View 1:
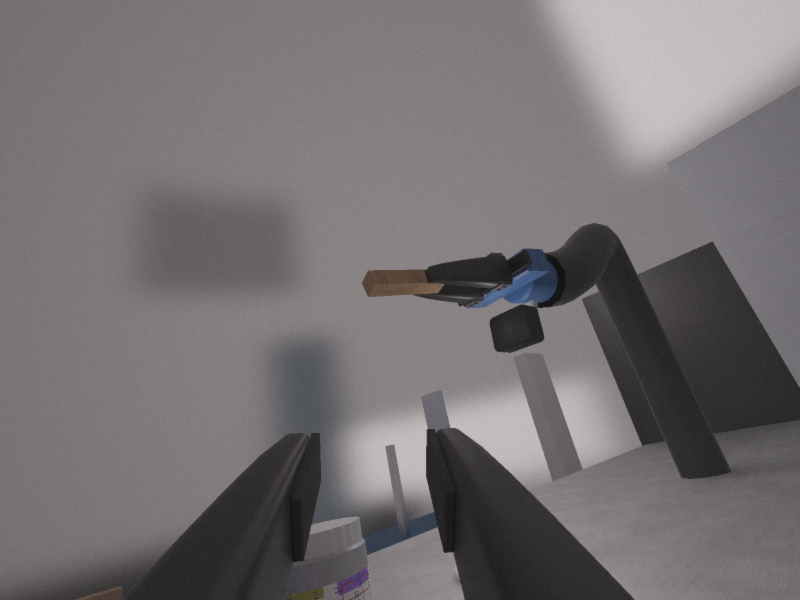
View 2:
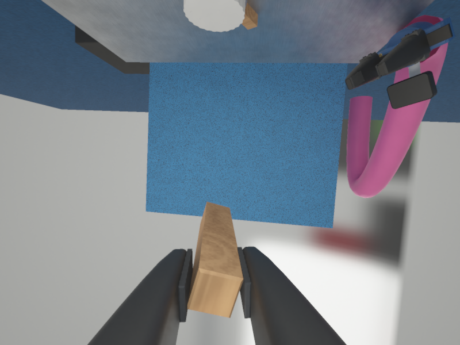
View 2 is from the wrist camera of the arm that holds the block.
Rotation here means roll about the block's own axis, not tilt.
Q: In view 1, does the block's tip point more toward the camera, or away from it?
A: toward
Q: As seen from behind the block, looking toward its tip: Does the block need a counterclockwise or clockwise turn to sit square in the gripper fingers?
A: counterclockwise
